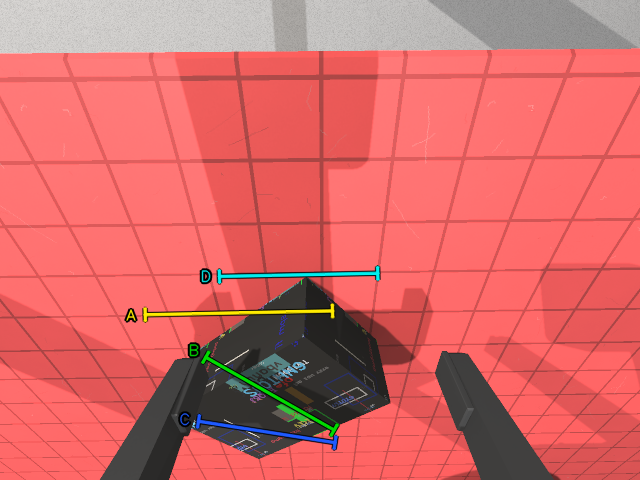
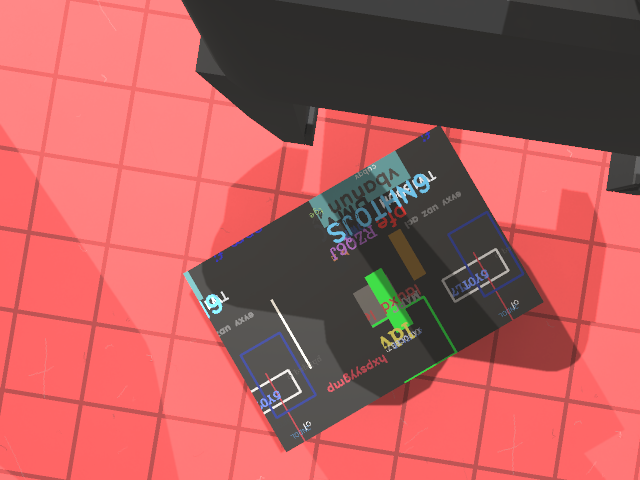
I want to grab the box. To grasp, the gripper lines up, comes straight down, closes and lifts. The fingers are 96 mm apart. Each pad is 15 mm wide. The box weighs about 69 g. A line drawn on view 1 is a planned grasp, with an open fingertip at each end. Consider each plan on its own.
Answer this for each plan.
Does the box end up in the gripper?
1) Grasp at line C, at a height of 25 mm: No
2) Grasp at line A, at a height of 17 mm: No
